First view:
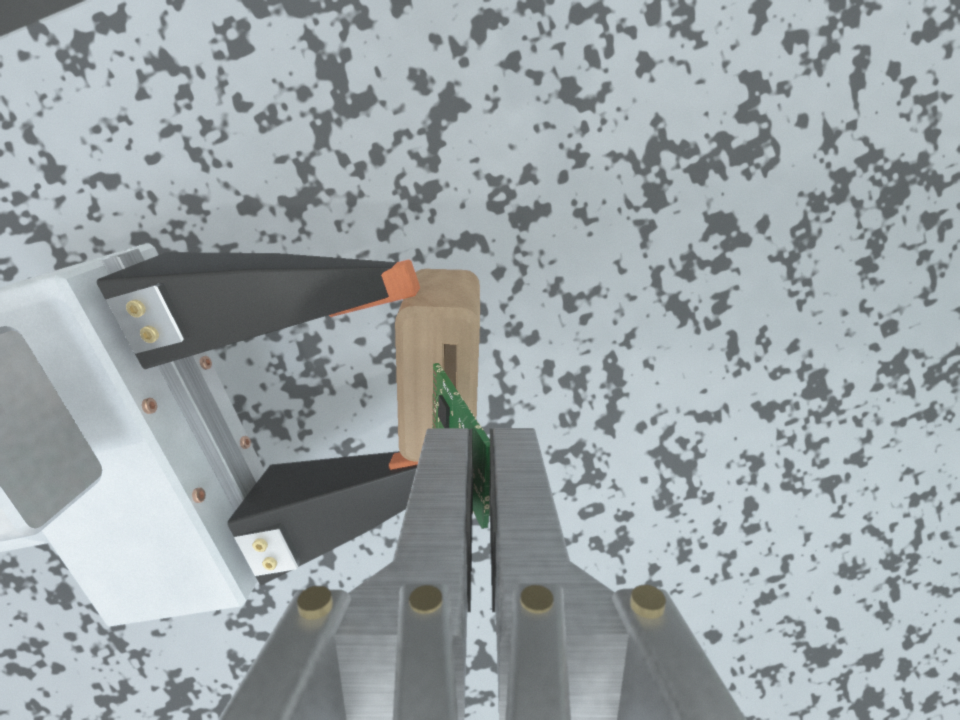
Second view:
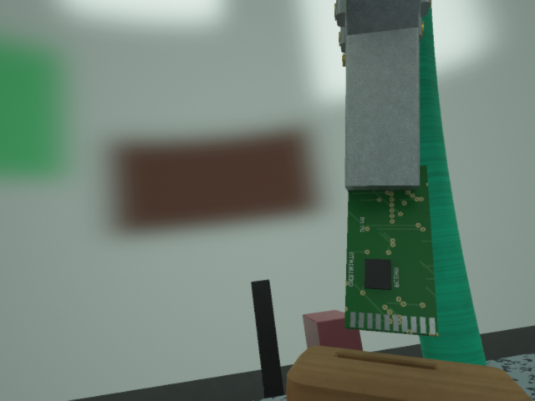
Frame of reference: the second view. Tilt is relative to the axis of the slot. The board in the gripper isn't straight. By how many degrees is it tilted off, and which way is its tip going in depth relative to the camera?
18°, tip toward the camera
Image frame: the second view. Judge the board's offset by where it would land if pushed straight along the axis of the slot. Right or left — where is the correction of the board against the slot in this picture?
Left
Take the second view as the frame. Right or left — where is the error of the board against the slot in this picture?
Right
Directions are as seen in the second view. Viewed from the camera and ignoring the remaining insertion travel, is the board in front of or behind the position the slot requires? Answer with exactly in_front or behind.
in_front
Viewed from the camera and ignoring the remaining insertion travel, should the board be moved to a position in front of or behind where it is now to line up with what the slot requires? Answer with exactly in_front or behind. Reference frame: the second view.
behind
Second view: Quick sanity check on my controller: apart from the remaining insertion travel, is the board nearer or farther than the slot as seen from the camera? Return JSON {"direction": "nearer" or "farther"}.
{"direction": "nearer"}
